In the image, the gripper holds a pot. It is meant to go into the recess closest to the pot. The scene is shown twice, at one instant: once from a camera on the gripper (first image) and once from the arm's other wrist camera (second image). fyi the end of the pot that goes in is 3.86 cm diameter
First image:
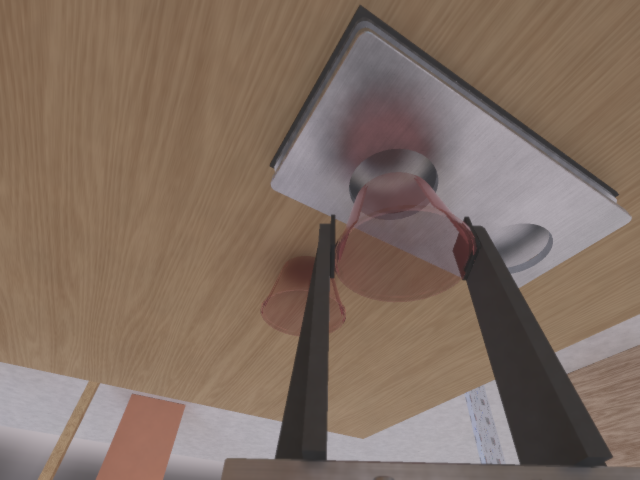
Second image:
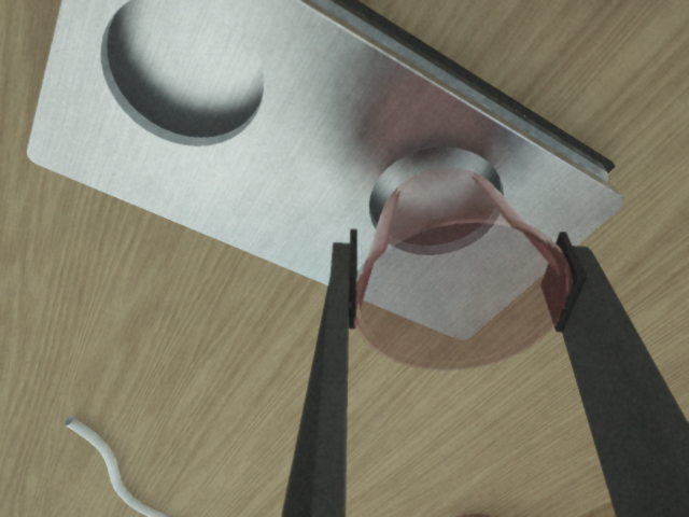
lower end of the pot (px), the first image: (394, 204)
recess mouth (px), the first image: (393, 187)
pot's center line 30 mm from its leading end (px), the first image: (400, 249)
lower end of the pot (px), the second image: (441, 219)
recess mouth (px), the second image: (435, 205)
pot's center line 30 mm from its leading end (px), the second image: (455, 286)
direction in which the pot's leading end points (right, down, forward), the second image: [0.00, -0.67, 0.74]
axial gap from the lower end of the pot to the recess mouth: 11 mm
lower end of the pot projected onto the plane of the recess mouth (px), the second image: (437, 199)
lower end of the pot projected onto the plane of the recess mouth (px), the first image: (391, 191)
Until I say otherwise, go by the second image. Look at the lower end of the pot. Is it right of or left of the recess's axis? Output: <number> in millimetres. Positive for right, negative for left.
1
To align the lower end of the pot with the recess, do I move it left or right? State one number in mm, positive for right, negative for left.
-1
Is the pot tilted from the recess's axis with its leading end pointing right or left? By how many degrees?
0 deg
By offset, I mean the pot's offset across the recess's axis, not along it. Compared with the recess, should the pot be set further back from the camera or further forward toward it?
Further back
